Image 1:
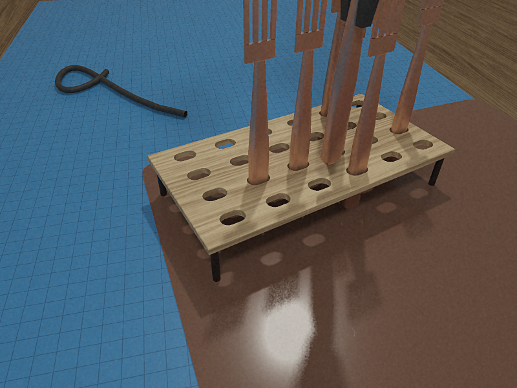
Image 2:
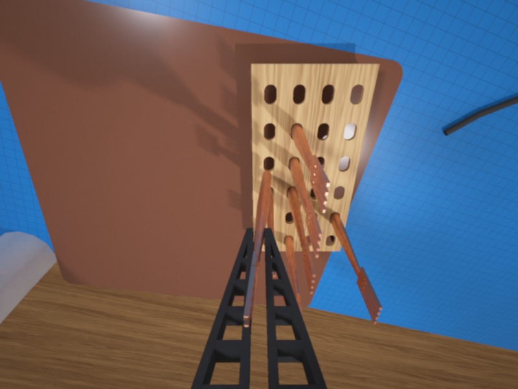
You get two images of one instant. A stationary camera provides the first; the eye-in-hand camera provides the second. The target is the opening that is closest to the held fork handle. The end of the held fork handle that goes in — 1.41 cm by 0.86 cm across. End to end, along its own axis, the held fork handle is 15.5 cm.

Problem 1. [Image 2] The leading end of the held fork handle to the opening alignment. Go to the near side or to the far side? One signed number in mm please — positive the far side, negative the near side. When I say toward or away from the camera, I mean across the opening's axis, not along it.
-3.8
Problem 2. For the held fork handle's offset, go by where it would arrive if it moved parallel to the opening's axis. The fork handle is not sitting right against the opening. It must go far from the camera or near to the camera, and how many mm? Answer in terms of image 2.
Near to the camera, by 3.8 mm.
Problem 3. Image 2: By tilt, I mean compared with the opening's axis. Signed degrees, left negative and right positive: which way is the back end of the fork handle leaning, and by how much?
-4°
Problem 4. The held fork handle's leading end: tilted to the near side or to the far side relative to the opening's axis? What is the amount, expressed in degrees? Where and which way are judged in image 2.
3° to the far side
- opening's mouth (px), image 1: (319, 184)
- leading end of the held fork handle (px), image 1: (329, 161)
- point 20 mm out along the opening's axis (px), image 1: (322, 159)
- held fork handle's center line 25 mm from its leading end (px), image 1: (335, 129)
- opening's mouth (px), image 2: (269, 164)
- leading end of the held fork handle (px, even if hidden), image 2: (267, 176)
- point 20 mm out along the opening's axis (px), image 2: (269, 173)
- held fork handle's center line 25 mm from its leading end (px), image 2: (265, 188)
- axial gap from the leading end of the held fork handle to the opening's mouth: 18.5 mm
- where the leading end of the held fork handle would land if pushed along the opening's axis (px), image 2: (266, 168)
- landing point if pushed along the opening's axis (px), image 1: (326, 184)
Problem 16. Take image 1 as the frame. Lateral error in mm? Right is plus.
4.6 mm
